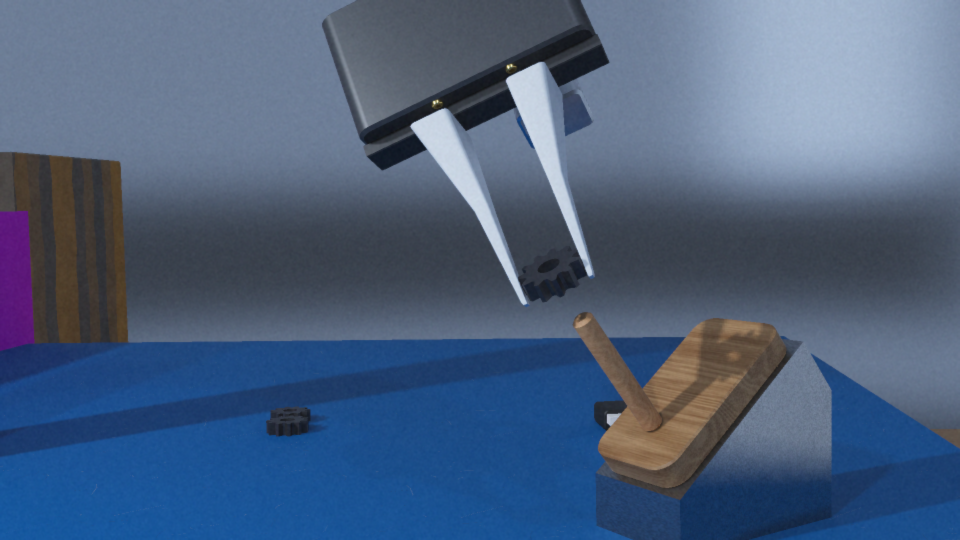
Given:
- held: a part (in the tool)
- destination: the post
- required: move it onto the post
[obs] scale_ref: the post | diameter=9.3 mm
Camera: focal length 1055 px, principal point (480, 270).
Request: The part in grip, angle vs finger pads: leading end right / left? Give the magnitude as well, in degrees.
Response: 0.0°

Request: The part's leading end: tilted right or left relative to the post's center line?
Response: Left

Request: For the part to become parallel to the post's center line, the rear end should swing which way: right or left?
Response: Left

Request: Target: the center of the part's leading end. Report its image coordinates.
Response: (556, 281)

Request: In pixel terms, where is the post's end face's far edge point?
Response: (578, 314)

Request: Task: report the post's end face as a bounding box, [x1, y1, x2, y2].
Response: [574, 312, 587, 322]

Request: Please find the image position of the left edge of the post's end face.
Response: (574, 321)

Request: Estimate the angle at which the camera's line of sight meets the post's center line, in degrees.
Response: 62.3°

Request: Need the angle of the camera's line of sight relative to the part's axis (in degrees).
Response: 63.4°

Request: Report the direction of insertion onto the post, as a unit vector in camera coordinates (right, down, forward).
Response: [0.53, 0.75, 0.38]

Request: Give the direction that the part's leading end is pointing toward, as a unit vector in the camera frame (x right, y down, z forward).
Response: [0.44, 0.80, 0.41]

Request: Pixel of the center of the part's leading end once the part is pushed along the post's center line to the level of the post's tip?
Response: (580, 317)

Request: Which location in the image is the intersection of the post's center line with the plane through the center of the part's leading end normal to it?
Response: (556, 281)

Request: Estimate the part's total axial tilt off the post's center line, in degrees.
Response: 6.3°

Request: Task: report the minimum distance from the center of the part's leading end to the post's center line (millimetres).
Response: 0.0 mm
